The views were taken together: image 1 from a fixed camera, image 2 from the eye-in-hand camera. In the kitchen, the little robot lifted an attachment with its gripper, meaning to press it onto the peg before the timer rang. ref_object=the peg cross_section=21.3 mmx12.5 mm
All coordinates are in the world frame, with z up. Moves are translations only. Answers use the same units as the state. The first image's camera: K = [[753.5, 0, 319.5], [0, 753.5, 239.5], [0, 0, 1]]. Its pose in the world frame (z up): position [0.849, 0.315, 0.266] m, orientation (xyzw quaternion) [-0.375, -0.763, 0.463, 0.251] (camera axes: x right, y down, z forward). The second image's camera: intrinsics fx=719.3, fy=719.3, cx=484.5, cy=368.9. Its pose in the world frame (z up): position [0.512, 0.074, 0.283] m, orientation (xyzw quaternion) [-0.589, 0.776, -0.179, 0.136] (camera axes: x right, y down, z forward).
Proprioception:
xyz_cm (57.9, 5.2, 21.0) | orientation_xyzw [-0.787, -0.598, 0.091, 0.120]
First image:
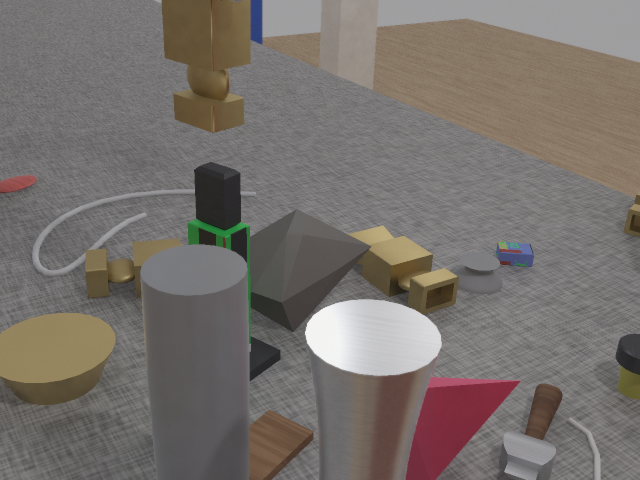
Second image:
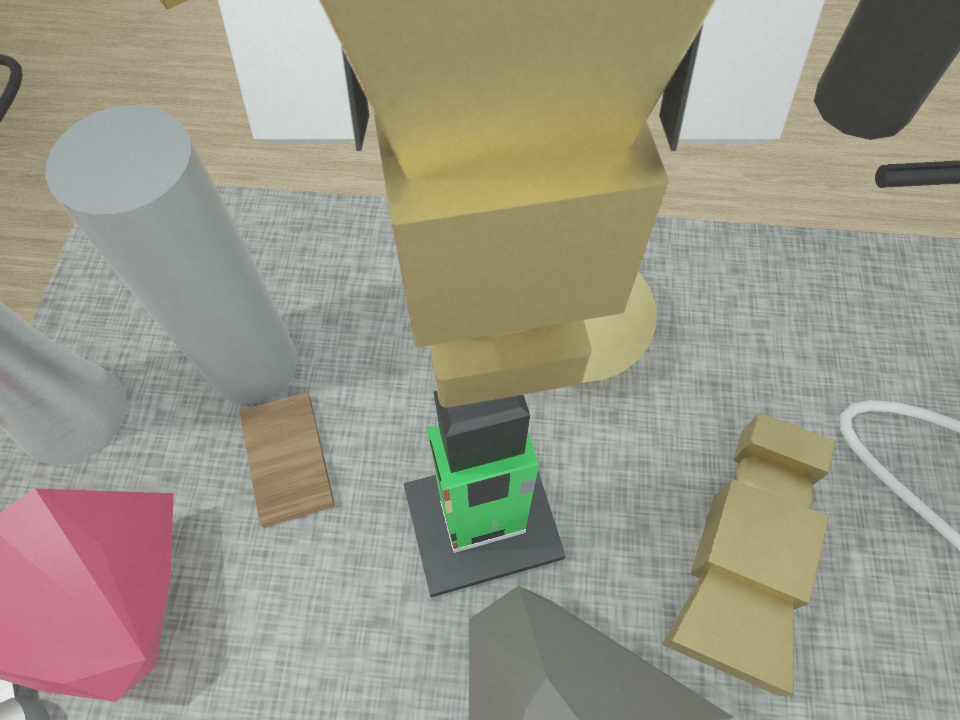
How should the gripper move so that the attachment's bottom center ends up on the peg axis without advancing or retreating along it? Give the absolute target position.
(57.9, 5.7, 21.0)

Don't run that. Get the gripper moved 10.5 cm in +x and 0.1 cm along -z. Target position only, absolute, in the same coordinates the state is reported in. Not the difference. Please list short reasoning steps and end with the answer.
Now at (57.9, 5.2, 21.0)
Move by (10.5, 0.0, -0.1)
x: 57.9 + 10.5 = 68.4
y: 5.2 + 0.0 = 5.2
z: 21.0 - 0.1 = 20.9
Answer: (68.4, 5.2, 20.9)
